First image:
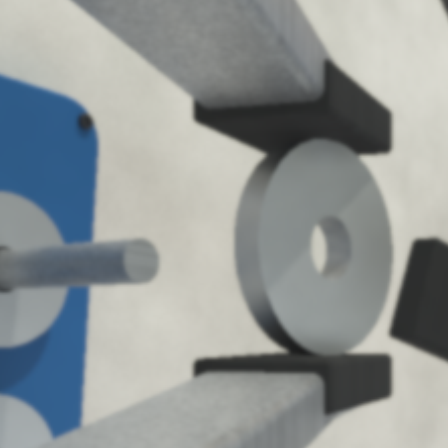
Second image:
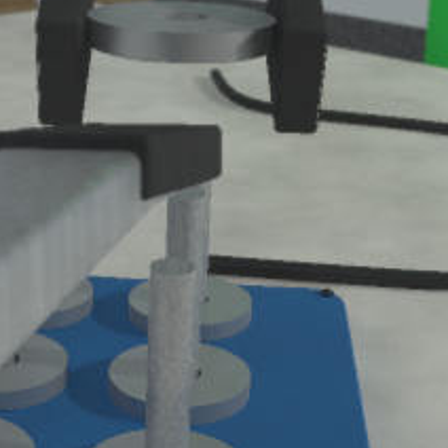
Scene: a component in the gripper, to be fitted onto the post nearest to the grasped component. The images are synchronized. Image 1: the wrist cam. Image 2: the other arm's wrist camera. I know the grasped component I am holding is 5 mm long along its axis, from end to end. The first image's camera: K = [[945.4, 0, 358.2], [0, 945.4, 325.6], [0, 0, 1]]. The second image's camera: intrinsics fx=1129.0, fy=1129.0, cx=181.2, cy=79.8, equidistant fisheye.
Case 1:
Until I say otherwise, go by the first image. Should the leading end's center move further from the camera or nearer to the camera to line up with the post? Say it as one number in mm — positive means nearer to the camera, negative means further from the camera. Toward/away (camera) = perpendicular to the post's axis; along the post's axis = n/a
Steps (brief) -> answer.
The first image: leading end at (306, 249), post at (142, 260)
The second image: leading end at (180, 44), post at (172, 266)
Let g be the gap along the axis, d the offset away from the first image's camera, and s the offset downward in the first image
s ≈ -0.2 mm
In the first image it looks 26.7 mm out along the axis: 0.65 g + 0.76 d = 26.7
In the second image it looks 41.1 mm out along the axis: 0.93 g - 0.38 d - 0.05 s = 41.1
Solving: g = 43.4 mm, d = -2.0 mm
Answer: -2.0
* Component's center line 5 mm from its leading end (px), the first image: (330, 248)
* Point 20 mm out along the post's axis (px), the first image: (214, 256)
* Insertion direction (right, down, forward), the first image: [-0.80, 0.00, 0.60]
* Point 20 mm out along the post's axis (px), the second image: (176, 168)
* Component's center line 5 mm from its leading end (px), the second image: (181, 17)
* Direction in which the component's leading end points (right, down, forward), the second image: [-0.04, 0.97, 0.22]
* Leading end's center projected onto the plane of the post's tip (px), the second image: (172, 262)
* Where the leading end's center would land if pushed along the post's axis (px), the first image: (133, 260)
